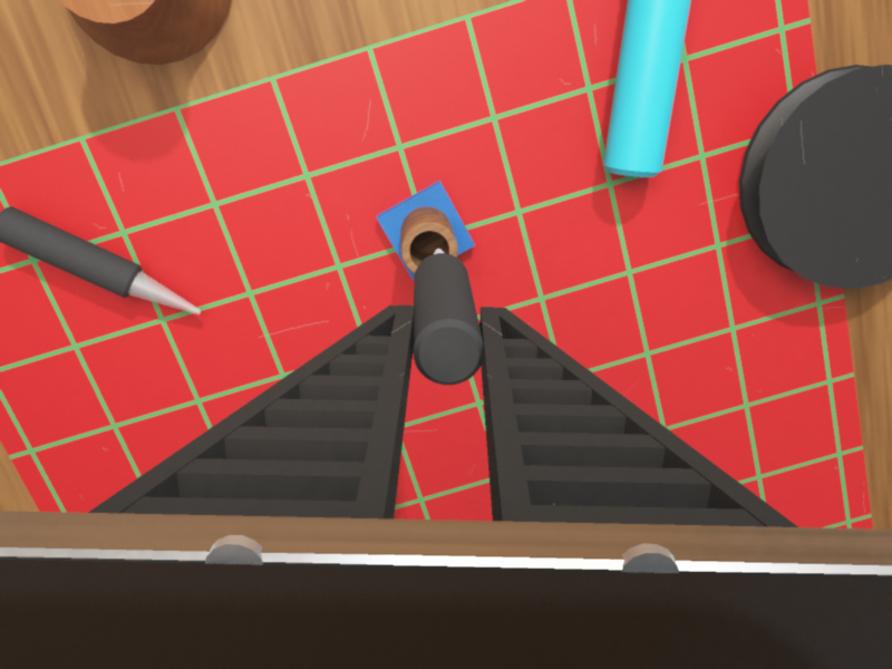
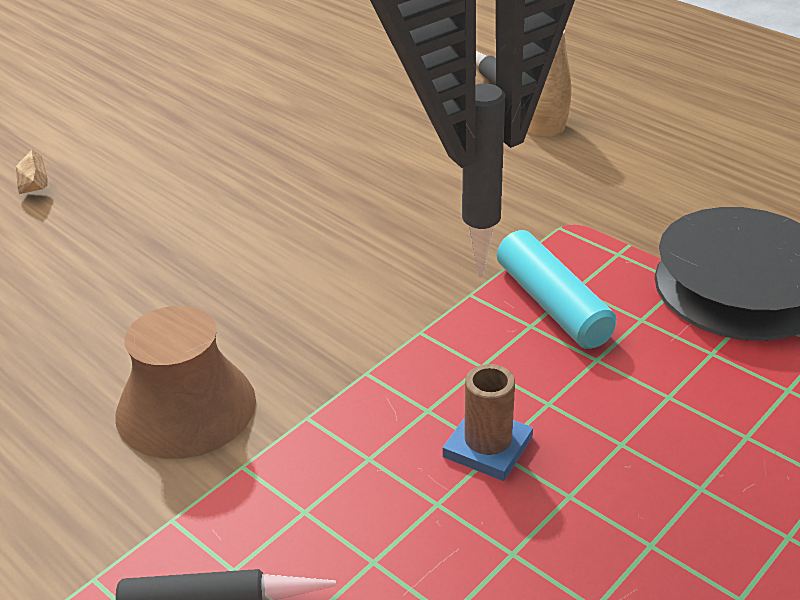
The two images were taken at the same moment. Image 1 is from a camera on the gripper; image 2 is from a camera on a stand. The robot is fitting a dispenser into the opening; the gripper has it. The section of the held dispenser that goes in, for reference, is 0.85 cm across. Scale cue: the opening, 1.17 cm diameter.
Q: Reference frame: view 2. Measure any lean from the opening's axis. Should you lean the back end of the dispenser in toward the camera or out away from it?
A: away
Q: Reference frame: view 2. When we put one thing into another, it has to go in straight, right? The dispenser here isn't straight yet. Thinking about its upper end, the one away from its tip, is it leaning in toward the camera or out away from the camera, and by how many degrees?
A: In toward the camera, 2 degrees.
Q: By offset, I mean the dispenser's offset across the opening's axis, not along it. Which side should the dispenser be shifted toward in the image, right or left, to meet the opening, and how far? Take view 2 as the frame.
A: Right, 4.2 mm
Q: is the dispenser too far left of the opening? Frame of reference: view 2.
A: yes
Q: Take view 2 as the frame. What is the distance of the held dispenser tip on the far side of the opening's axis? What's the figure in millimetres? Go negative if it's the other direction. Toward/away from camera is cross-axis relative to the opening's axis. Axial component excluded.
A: 7.2
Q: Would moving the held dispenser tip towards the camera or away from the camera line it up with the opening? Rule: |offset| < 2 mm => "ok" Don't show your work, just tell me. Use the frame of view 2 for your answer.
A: towards
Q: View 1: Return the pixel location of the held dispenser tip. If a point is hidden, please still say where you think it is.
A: (438, 252)
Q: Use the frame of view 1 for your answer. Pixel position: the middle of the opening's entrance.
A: (429, 250)
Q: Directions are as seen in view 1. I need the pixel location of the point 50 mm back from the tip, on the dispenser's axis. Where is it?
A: (445, 321)
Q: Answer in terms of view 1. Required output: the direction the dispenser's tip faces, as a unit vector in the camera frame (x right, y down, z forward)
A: [-0.03, -0.35, 0.93]
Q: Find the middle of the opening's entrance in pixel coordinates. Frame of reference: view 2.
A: (490, 380)
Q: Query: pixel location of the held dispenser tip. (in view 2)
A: (480, 276)
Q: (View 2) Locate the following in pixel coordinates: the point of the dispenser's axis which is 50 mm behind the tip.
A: (483, 141)
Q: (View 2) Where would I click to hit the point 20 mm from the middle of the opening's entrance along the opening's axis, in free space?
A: (491, 334)
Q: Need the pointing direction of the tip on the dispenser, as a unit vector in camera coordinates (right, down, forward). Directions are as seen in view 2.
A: [0.03, 0.75, 0.66]
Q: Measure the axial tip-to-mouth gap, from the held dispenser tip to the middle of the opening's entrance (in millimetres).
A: 38.0 mm
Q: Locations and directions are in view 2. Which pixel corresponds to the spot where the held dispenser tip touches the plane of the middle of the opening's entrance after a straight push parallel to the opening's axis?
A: (478, 365)
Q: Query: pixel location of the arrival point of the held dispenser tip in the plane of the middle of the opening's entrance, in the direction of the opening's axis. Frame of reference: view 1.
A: (432, 222)
